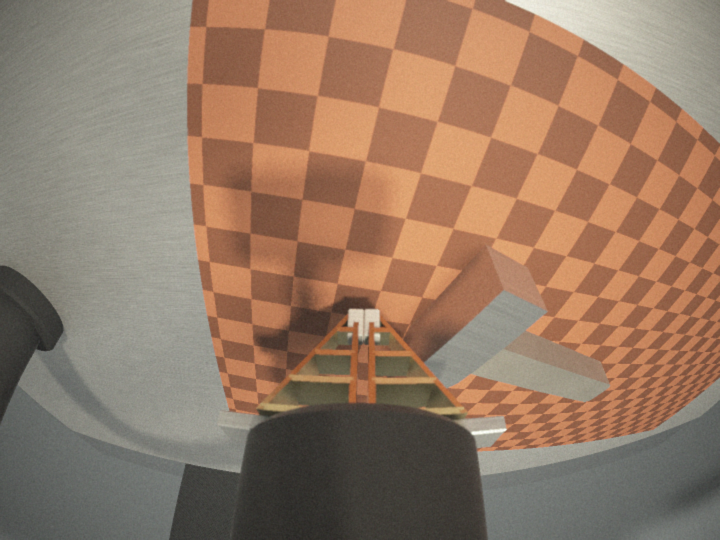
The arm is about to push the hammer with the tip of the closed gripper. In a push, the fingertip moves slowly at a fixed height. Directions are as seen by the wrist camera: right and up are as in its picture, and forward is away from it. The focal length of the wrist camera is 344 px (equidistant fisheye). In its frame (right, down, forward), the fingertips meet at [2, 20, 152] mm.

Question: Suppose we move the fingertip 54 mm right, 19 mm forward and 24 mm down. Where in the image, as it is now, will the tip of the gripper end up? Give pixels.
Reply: [465, 352]

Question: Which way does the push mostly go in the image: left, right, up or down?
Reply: right

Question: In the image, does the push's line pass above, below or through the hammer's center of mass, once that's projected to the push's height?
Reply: Through it

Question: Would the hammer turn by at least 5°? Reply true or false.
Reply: false

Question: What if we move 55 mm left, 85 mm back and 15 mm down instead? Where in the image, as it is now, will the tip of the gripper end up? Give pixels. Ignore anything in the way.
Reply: [142, 410]
